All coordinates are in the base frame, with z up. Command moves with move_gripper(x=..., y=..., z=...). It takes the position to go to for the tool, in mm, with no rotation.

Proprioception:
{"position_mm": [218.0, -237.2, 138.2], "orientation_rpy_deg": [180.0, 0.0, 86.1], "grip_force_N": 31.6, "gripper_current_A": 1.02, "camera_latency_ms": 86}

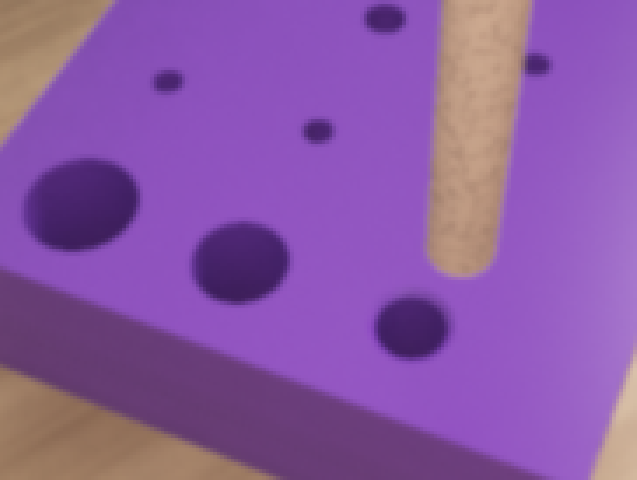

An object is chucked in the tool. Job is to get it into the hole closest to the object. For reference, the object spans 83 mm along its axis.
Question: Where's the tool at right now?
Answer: [218.0, -237.2, 138.2]
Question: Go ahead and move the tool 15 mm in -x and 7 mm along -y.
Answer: move_gripper(x=203.0, y=-244.2, z=138.2)
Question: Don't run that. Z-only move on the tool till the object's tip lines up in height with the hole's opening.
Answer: move_gripper(x=218.0, y=-237.2, z=110.3)
